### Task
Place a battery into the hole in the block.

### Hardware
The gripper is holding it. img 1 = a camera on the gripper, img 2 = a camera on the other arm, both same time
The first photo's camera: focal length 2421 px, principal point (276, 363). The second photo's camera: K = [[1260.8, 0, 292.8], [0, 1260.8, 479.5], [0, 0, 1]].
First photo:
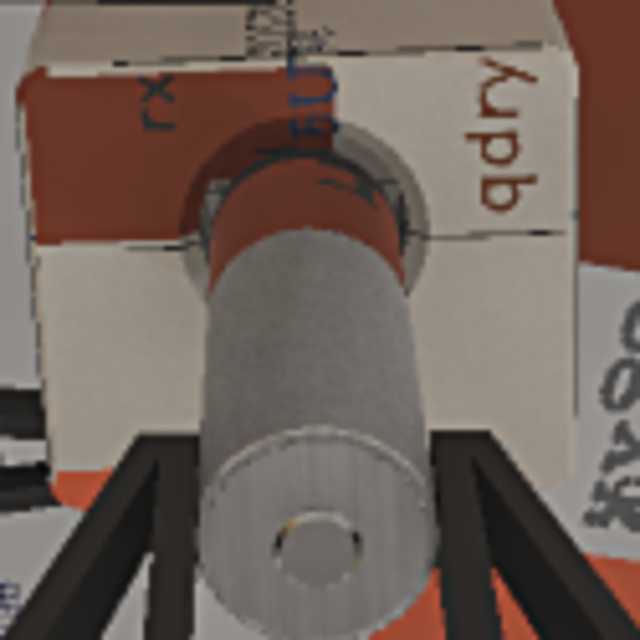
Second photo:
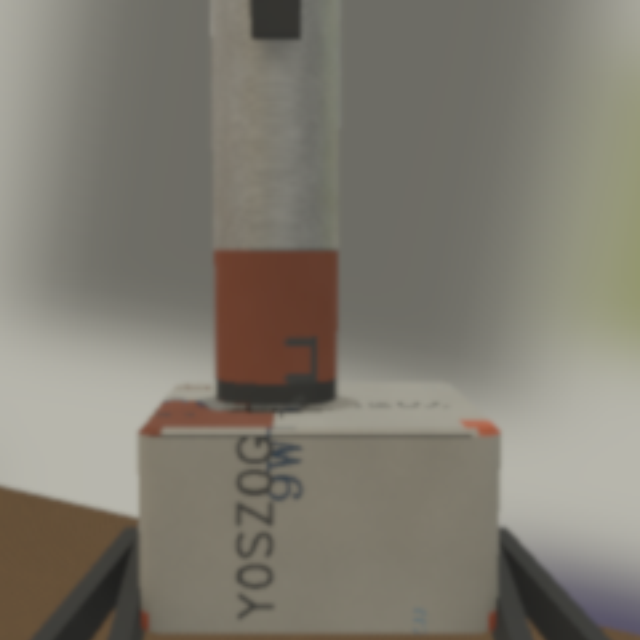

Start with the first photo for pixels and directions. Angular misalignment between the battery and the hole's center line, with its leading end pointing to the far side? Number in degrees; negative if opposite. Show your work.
If it were straight, the battery would be seen about 21° from end-on
It's seen about 21° from end-on
Its back end leans 21 - 21 = 0°
Final answer: 0
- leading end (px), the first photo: (304, 235)
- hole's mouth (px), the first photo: (304, 234)
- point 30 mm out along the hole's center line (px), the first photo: (311, 397)
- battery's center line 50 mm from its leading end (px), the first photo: (317, 542)
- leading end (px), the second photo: (276, 400)
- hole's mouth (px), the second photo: (276, 402)
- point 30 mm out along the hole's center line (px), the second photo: (275, 137)
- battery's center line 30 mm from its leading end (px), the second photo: (275, 136)
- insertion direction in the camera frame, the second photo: [0.00, 0.98, 0.19]
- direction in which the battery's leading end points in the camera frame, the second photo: [0.00, 0.98, 0.19]
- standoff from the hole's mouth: 0.1 mm
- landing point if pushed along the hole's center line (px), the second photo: (276, 402)
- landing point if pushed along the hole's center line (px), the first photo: (304, 234)

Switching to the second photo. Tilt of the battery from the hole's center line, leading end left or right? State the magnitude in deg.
0°
